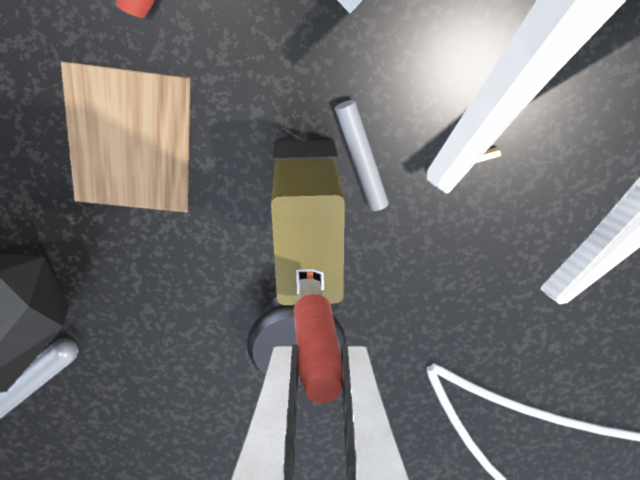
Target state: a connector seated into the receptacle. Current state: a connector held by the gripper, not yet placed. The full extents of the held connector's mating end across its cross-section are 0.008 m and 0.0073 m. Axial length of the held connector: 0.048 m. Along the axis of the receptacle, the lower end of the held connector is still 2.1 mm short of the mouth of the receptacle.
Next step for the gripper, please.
Tilt the connector's back end 2.8° left, pivoting on its leading end. Shift the connector 1.4 mm towards the camera. Then slide it straight in.
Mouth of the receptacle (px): [310, 281]
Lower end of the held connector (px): [309, 288]
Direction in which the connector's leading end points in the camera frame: [-0.10, -0.48, 0.87]
